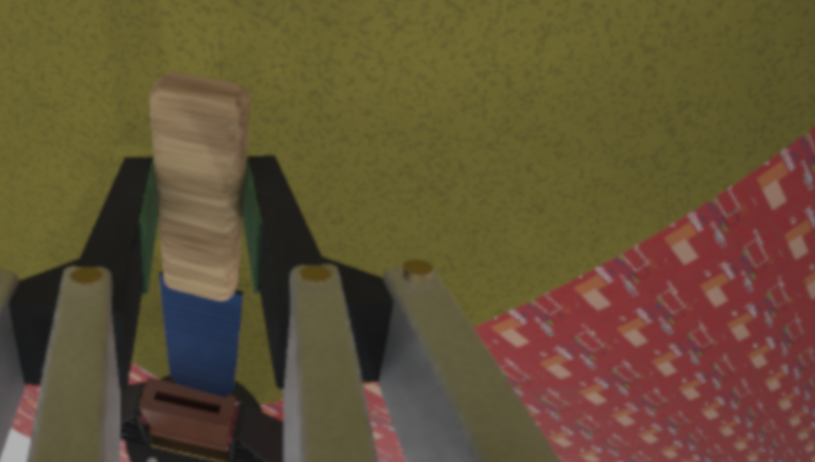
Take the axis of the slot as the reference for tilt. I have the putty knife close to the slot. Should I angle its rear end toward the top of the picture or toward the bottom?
Bottom
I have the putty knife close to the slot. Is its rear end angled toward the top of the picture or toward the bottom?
Top
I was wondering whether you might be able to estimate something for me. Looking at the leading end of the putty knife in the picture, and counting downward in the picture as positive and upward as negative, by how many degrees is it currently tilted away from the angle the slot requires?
+10°
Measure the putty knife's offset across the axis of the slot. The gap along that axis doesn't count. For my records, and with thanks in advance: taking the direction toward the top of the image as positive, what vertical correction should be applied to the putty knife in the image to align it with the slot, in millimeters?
-1.5 mm
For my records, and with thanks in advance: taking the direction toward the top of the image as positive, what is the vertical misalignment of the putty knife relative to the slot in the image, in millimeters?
+1.5 mm
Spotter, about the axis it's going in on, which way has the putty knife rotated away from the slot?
Clockwise
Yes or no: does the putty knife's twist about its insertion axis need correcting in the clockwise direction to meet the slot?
No
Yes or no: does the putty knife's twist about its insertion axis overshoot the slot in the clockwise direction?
Yes
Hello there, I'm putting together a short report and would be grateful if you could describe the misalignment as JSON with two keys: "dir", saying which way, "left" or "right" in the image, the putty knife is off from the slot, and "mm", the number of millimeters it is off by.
{"dir": "right", "mm": 6.0}
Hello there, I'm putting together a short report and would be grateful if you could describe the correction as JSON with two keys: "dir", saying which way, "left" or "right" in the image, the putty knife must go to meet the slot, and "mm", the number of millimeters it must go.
{"dir": "left", "mm": 6.0}
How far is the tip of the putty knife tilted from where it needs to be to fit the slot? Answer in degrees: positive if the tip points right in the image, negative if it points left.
-2°
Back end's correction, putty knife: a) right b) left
b
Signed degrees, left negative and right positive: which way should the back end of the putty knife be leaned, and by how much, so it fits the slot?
-2°
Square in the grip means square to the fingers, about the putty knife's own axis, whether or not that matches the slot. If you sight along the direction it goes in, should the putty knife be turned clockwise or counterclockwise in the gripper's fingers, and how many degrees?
Counterclockwise, 18 degrees
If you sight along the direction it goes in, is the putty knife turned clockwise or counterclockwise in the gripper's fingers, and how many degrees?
Clockwise, 18 degrees
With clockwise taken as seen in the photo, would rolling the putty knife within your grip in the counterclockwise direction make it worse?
No
